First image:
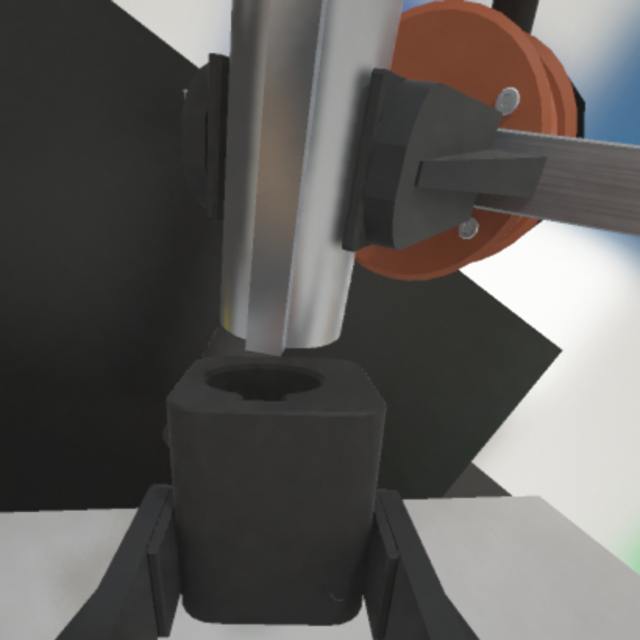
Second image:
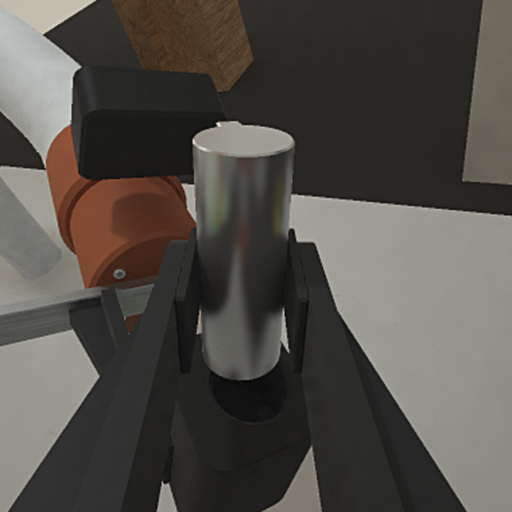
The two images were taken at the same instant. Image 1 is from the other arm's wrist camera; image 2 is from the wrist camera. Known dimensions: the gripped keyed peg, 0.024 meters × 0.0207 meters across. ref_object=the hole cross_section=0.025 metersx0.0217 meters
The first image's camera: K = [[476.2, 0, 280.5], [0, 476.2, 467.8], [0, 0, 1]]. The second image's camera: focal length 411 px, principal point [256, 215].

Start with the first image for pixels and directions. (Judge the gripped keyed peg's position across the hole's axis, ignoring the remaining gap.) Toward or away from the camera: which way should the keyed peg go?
Away from the camera
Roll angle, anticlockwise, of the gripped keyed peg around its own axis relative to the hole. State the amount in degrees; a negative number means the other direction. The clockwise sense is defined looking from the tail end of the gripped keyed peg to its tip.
-11
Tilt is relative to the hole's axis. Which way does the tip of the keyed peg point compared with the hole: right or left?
Left
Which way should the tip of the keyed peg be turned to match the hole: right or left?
Right
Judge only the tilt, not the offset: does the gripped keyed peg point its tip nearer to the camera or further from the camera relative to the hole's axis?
further
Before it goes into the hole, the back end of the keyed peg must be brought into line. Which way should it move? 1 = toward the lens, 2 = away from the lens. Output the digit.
2
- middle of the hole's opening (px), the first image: [264, 377]
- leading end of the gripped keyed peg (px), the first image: [280, 326]
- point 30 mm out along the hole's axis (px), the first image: [265, 195]
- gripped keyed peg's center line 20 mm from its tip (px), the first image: [295, 194]
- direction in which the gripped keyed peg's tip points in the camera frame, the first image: [-0.11, 0.80, 0.58]
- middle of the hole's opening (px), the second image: [251, 382]
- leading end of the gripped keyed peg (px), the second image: [241, 349]
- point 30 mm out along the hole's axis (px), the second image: [274, 308]
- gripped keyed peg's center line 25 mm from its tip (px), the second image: [242, 272]
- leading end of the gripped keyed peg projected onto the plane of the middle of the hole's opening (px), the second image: [235, 372]
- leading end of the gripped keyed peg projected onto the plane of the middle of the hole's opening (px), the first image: [278, 383]
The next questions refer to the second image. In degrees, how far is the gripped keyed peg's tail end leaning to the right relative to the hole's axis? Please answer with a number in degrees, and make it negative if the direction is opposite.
-11
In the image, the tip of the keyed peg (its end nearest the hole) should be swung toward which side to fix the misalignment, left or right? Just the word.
left
